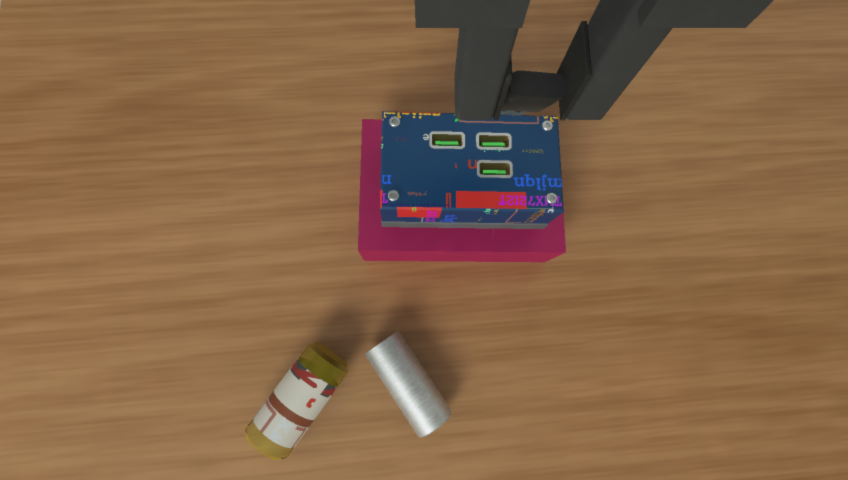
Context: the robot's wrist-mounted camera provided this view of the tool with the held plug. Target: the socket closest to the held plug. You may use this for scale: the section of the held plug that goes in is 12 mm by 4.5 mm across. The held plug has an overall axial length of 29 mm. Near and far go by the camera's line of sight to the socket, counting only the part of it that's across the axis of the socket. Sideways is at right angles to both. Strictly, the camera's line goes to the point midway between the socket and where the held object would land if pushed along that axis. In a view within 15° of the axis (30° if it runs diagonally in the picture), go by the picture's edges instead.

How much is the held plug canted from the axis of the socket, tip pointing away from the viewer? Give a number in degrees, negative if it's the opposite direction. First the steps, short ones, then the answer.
Tip at x=505, y=108
20 mm back along its center line: x=526, y=93
If it were straight, that would be at x=520, y=77
The difference has a component of 10.2 px toward the viewer
At about 2.84 px/mm, that's 10.2 / 2.84 = 3.6 mm
Its back end leans asin(3.6 / 20) = 10° that way, so its tip points away from the viewer
=> +10

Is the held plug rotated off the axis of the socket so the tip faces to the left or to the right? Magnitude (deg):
left, 12°

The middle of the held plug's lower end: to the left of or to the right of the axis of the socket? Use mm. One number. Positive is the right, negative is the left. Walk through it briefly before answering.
Tip at x=505, y=108, socket at x=493, y=141
Gap along the axis ≈ 28.1 mm
Pushed straight in, it lands at x=490, y=141
Its miss has a component of 3.3 px to the left
Scale that way ≈ 2.36 px/mm
Offset = 3.3 / 2.36 = 1.4 mm
=> -1.4
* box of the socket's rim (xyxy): [478, 135, 509, 147]
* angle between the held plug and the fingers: 19°
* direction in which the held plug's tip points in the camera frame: [-0.16, -0.06, 0.99]
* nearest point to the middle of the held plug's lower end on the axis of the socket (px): x=509, y=108
